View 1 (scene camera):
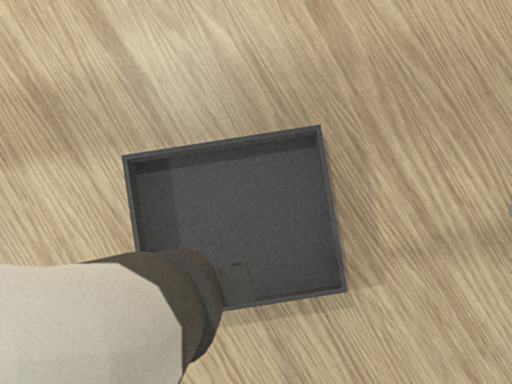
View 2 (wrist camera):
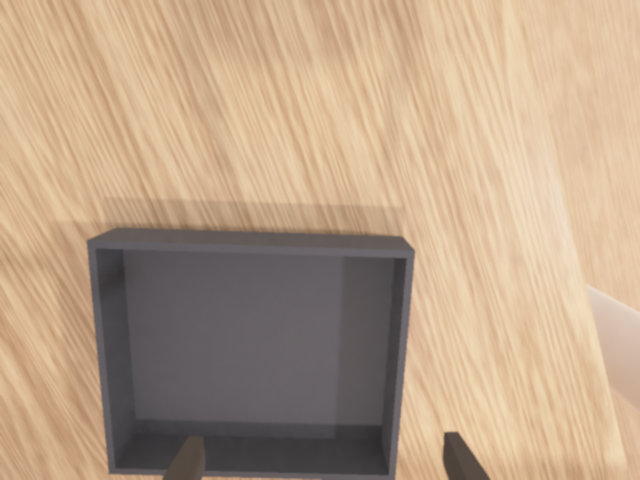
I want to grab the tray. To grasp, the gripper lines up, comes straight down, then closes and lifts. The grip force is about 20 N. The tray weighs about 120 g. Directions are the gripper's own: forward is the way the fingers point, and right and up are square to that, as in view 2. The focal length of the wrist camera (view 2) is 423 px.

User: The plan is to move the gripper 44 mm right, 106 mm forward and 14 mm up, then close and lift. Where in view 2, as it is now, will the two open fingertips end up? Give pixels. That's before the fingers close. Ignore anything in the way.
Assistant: [338, 282] and [470, 280]

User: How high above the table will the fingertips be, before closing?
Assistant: 26 mm

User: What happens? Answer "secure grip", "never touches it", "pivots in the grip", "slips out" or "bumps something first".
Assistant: secure grip
